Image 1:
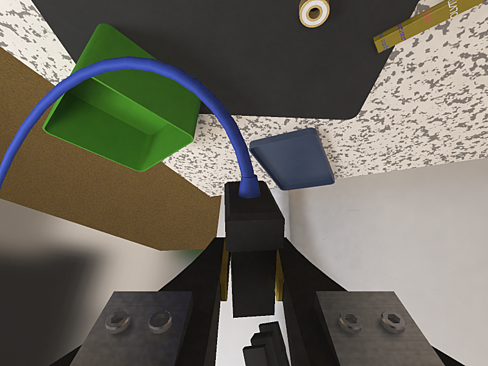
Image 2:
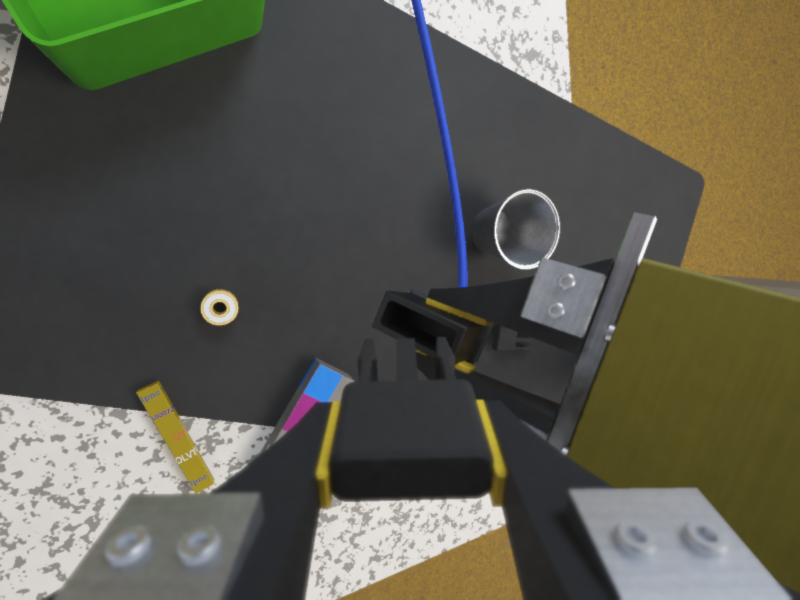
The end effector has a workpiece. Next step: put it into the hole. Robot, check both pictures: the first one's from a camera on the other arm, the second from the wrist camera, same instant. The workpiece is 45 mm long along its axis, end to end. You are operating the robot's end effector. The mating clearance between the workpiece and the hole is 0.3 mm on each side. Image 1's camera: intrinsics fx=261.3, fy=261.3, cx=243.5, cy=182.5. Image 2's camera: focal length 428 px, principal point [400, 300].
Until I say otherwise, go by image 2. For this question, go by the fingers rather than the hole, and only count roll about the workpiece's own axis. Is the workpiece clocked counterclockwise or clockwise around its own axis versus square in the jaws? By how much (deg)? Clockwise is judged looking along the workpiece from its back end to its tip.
1 degree counterclockwise

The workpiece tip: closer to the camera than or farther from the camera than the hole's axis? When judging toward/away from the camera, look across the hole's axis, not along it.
closer

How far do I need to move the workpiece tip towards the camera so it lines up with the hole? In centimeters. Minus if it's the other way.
-0.20

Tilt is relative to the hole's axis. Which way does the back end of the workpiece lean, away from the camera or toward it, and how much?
Toward the camera, 19 degrees.

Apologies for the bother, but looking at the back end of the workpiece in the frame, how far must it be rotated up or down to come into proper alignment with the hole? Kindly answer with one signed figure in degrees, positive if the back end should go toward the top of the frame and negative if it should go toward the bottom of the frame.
+26°

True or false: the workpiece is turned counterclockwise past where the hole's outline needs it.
True

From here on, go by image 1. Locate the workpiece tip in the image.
[261, 334]

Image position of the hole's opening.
[249, 286]

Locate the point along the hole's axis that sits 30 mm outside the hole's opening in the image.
[249, 350]

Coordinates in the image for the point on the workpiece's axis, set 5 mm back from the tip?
[265, 349]

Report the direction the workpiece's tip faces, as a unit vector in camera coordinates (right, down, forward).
[-0.25, -0.95, 0.19]

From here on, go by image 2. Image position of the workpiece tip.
[405, 351]

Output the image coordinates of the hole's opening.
[417, 327]

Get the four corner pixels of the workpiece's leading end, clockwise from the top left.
[364, 338], [445, 336], [445, 363], [366, 365]

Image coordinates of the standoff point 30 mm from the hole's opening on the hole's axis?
[372, 331]

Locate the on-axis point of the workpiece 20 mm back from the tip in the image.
[407, 394]

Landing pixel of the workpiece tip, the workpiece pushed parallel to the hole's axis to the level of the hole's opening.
[426, 346]

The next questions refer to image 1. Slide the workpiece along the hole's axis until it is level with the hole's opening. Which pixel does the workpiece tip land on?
[262, 295]

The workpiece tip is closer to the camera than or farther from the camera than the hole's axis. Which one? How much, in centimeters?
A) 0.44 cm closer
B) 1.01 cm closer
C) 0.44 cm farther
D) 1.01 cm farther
A

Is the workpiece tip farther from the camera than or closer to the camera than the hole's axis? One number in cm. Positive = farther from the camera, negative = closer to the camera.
-0.44
